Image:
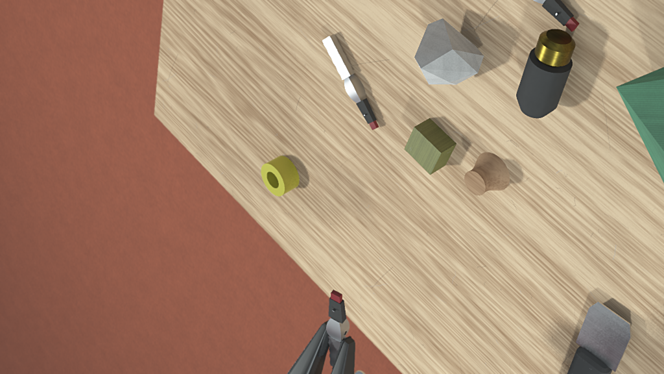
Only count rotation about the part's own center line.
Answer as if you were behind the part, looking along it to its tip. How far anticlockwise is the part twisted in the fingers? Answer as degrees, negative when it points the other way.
-13
